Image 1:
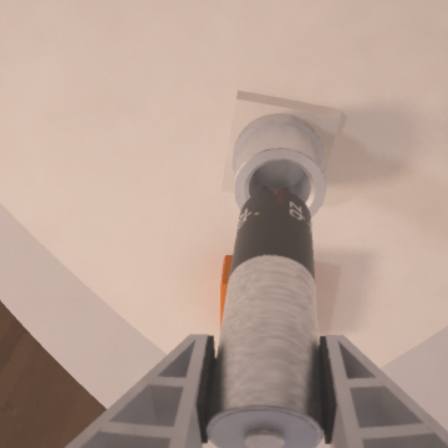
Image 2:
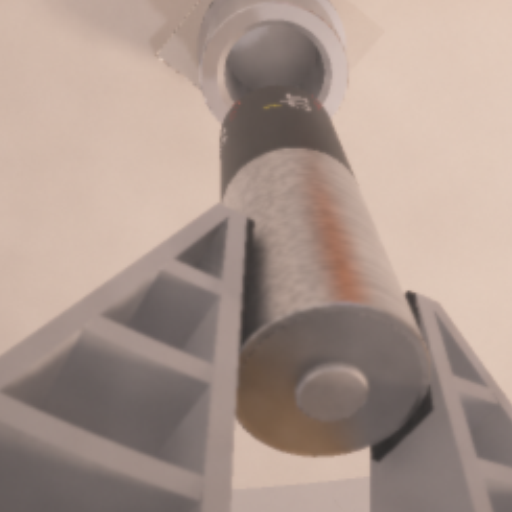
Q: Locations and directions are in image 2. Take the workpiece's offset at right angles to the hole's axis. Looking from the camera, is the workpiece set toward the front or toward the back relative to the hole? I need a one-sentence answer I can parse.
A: It is set toward the back.

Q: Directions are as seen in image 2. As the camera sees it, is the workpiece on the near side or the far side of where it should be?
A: the far side

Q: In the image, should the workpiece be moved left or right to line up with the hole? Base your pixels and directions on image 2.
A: Right

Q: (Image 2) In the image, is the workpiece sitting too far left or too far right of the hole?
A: Left

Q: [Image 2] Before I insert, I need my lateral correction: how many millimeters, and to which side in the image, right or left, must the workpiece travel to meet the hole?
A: 0.8 mm, right

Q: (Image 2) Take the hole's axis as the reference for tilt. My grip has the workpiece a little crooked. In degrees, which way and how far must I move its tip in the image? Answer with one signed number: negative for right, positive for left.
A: -2°
